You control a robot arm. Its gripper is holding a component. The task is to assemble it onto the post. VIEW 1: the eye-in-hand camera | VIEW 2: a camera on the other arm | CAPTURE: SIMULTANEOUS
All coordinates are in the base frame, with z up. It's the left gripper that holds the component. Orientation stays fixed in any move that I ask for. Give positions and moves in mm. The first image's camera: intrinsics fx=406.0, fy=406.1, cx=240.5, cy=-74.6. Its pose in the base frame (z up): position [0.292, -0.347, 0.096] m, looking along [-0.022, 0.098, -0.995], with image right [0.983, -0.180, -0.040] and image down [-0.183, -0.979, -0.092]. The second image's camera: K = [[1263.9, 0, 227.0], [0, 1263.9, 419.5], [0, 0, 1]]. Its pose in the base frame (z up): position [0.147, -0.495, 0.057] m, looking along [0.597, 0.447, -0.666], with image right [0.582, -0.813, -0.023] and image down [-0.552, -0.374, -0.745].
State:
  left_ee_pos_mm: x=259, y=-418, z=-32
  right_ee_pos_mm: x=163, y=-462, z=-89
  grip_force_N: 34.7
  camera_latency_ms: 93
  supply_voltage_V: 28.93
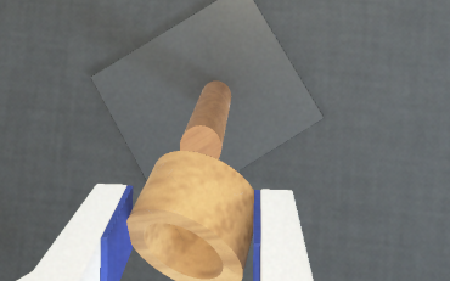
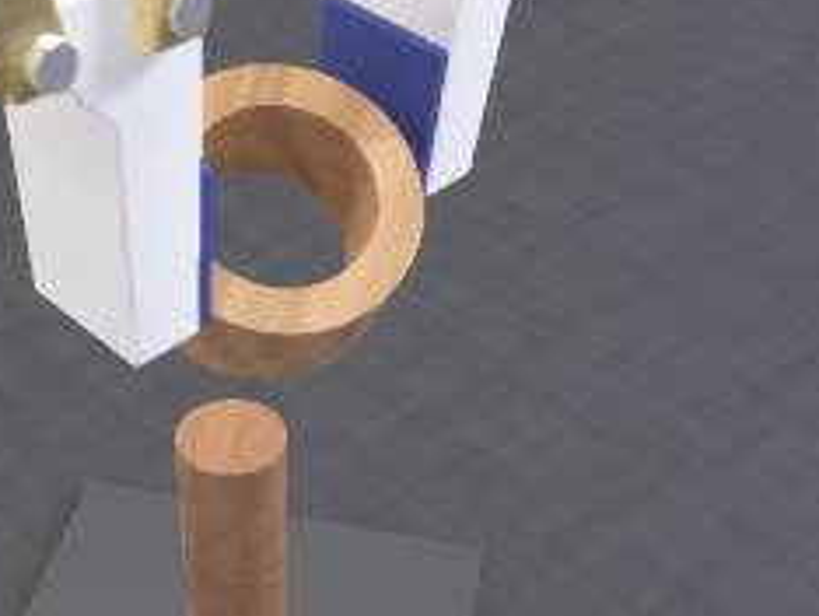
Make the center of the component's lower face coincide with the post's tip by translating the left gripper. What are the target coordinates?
x=254, y=-417, z=-62
